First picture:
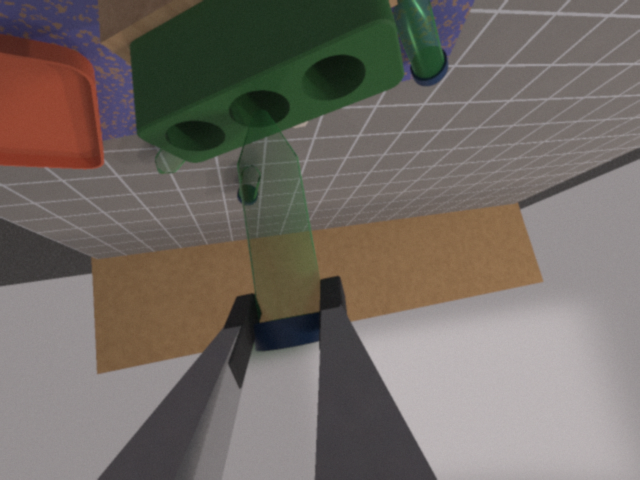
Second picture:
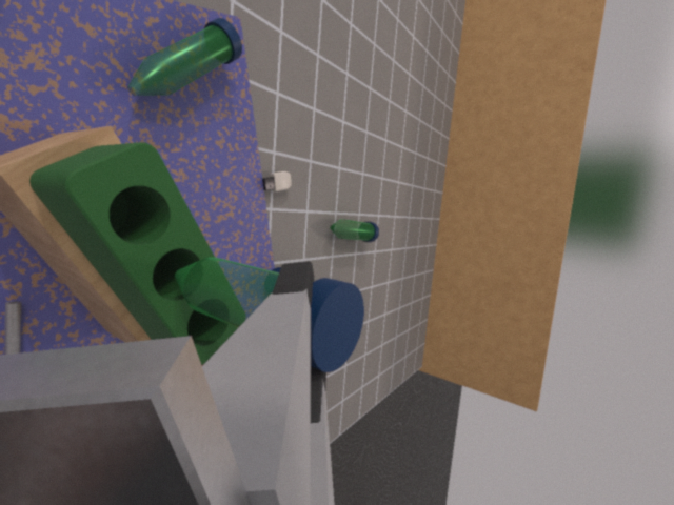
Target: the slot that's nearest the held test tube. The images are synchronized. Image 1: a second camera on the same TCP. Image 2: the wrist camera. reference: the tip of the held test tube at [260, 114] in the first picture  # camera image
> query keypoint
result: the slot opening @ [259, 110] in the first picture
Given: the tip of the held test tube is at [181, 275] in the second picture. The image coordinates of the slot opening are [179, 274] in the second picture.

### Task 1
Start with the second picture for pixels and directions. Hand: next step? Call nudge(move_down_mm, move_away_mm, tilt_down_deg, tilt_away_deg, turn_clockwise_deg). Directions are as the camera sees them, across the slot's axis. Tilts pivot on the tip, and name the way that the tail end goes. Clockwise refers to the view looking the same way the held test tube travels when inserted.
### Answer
nudge(-0.1, 0.0, 0, -1, 0)
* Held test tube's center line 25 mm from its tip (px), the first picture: [269, 168]
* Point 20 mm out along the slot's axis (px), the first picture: [267, 152]
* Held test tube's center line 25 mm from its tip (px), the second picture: [212, 285]
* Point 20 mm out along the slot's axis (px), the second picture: [203, 282]
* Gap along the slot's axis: 0.002 m
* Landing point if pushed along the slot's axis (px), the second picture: [179, 274]
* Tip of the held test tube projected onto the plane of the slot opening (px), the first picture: [259, 110]
